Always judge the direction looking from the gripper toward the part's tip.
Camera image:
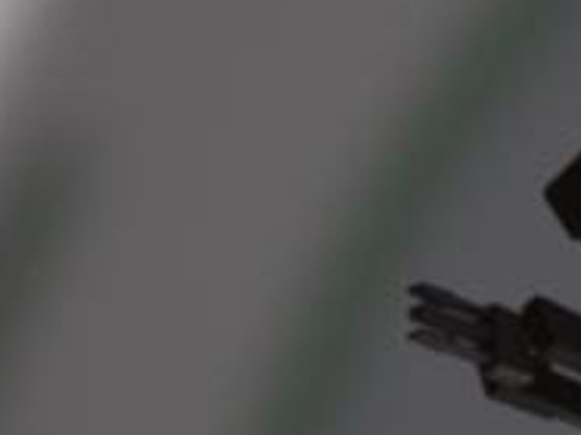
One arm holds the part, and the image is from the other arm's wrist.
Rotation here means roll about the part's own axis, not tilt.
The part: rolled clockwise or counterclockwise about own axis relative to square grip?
Counterclockwise
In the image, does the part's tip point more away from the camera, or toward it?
Toward
